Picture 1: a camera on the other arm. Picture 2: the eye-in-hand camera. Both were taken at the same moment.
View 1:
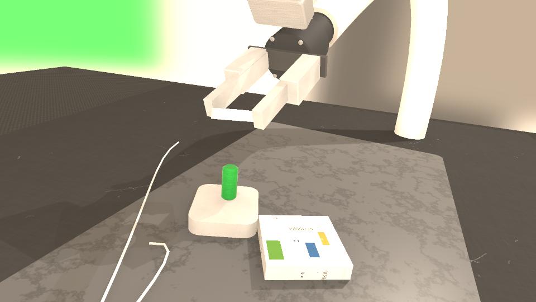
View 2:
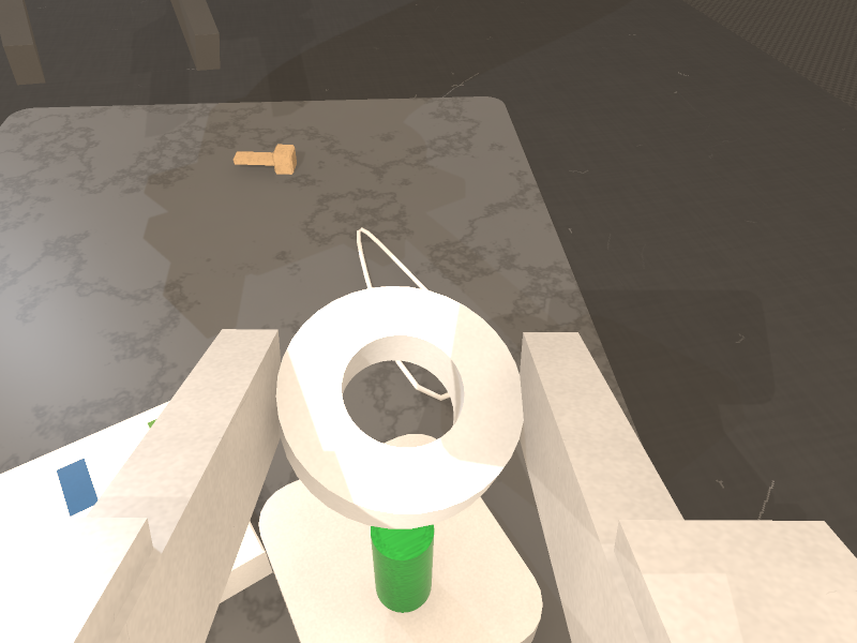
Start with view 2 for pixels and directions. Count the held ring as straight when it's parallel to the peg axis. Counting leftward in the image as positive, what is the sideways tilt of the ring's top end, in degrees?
-7°

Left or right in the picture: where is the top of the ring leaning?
Right

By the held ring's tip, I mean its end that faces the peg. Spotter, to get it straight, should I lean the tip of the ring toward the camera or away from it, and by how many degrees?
Toward the camera, 14°

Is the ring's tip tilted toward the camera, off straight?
No.

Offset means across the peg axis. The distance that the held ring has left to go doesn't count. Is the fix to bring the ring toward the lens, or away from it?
Away from the lens, 2 mm.

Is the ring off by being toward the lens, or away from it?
Toward the lens, 2 mm.

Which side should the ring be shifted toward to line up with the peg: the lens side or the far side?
the far side
